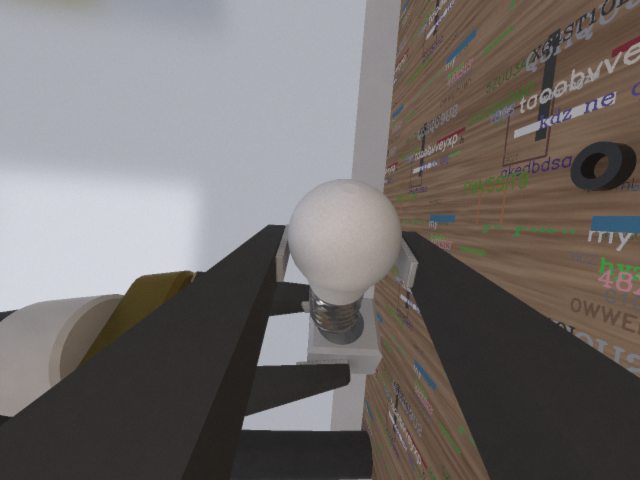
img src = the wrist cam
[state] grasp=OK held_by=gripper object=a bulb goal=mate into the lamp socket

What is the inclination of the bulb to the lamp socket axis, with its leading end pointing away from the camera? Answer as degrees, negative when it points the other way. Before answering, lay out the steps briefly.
Leading end at (333, 311)
50 mm back along its center line: (343, 242)
If it were straight, that would be at (346, 243)
The difference has a component of 0.4 px farther from the camera
At about 1.75 px/mm, that's 0.4 / 1.75 = 0.2 mm
Its tail end leans asin(0.2 / 50) = 0° that way
Final answer: 0
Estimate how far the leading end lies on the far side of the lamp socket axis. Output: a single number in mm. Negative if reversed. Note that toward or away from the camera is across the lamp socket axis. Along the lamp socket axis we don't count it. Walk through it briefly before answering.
Leading end at (333, 311), lamp socket at (340, 321)
Gap along the axis ≈ 11.7 mm
Pushed straight in, it lands at (331, 322)
Its miss has a component of 3.5 px closer to the camera
Scale that way ≈ 1.64 px/mm
Offset = 3.5 / 1.64 = 2.1 mm
Final answer: -2.1
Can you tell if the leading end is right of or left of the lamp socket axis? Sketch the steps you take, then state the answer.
Leading end at (333, 311), lamp socket at (340, 321)
Gap along the axis ≈ 11.7 mm
Pushed straight in, it lands at (331, 322)
Its miss has a component of 8.5 px left
Scale that way ≈ 1.82 px/mm
Offset = 8.5 / 1.82 = 4.7 mm
Final answer: left
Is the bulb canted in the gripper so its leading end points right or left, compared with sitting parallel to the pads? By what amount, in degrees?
0°
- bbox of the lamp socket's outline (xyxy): [316, 301, 364, 344]
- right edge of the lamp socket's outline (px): (364, 327)
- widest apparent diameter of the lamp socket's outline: 48 px
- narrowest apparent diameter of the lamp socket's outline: 43 px
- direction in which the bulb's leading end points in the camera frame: [-0.06, 0.73, 0.68]
